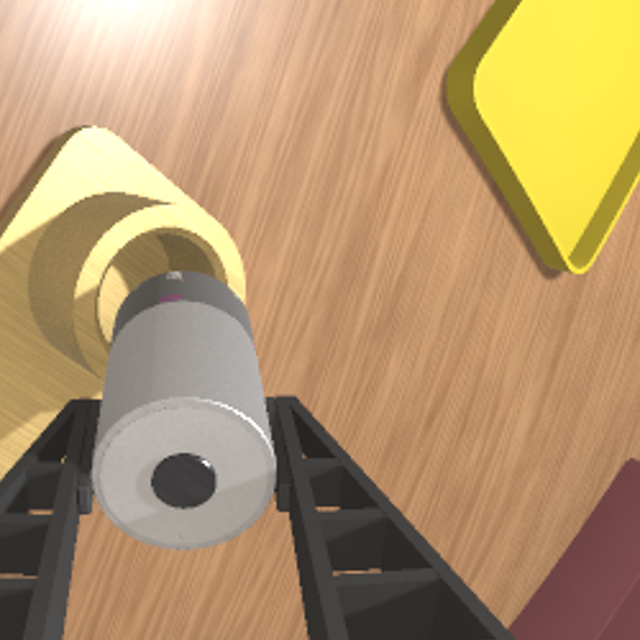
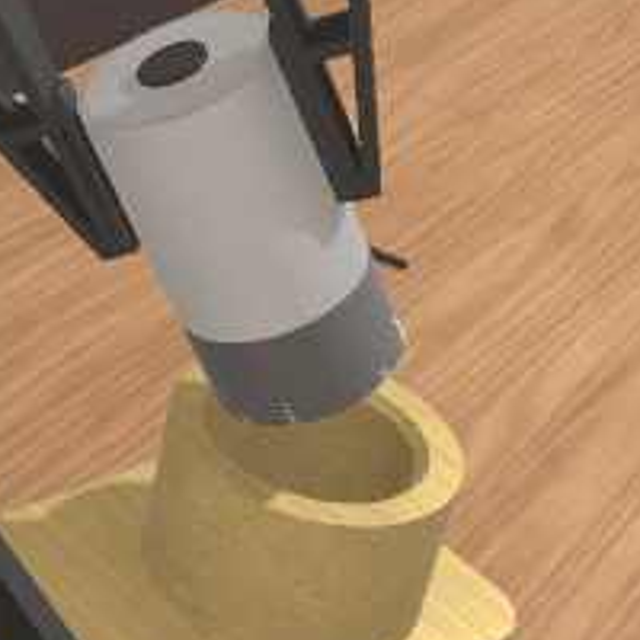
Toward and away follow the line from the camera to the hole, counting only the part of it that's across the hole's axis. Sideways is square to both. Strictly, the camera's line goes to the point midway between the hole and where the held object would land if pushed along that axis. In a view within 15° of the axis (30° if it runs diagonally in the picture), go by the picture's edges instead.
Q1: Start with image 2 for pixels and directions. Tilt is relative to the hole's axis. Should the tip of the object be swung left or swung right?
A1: It should be swung left.
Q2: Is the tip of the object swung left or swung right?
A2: It's swung right.
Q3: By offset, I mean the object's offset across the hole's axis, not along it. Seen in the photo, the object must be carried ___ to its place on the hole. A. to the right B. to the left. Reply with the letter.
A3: A
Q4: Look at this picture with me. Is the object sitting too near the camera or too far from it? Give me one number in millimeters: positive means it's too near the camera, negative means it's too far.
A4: +3.9 mm
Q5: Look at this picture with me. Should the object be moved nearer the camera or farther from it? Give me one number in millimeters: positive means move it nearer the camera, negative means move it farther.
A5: -3.9 mm
